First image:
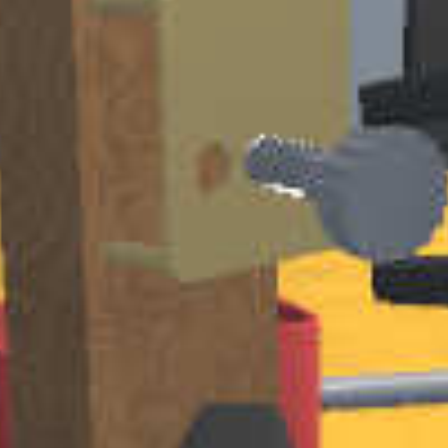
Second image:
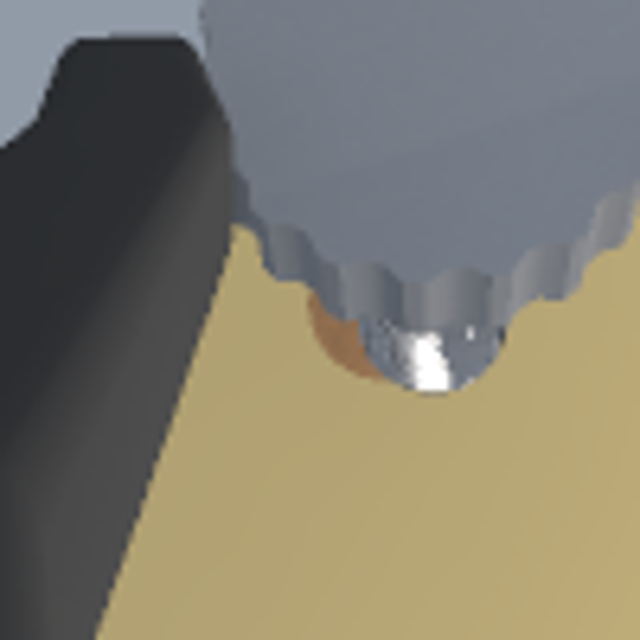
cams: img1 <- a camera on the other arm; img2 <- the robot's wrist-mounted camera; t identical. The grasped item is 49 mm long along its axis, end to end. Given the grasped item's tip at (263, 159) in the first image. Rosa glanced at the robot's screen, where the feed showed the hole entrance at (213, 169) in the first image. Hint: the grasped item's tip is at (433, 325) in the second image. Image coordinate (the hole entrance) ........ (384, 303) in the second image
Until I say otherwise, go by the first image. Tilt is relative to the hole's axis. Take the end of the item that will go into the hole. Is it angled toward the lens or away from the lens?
Away from the lens
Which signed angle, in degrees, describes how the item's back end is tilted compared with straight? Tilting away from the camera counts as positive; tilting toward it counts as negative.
-15.7°
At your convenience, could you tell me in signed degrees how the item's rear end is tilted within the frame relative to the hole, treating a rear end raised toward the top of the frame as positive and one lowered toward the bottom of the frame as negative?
-7.3°
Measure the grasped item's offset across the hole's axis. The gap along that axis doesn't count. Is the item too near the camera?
No
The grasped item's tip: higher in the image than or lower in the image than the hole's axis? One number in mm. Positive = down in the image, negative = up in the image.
-3.0
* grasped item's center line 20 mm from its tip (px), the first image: (314, 174)
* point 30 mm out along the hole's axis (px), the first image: (313, 176)
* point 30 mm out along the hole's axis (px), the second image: (419, 279)
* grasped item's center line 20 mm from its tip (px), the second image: (434, 233)
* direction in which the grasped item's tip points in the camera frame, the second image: [0.19, 0.48, 0.85]
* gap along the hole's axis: 13.5 mm
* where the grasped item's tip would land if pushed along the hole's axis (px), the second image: (416, 332)
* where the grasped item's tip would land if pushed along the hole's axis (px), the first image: (220, 157)
